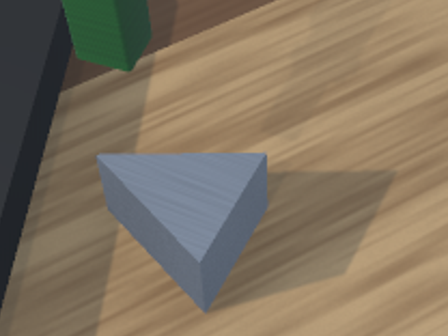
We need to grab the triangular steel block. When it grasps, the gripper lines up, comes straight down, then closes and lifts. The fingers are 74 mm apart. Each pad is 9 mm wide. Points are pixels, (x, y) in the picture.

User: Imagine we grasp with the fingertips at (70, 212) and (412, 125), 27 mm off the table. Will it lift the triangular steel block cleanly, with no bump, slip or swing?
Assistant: No.
